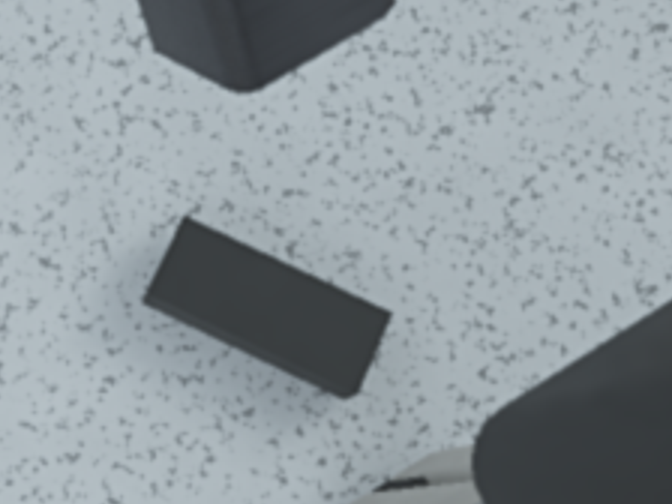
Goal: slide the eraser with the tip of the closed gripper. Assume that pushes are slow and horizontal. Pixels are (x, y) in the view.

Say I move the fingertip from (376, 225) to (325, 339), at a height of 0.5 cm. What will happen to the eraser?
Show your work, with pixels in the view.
In the view, it goes mostly down.
The center of mass is at (264, 307).
The push's line passes right of the center of mass.
Pushing down, right of the center of mass, turns it clockwise.
Answer: It slides, and turns clockwise by about 45° (seen from above).
